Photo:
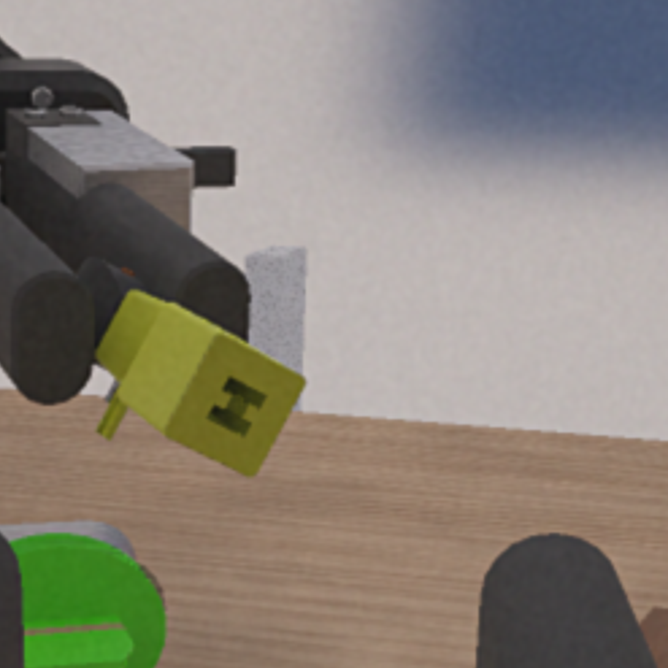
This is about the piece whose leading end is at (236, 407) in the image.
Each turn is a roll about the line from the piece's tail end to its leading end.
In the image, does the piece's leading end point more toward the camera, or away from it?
toward

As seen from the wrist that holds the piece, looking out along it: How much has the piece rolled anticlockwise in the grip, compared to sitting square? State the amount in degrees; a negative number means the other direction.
31
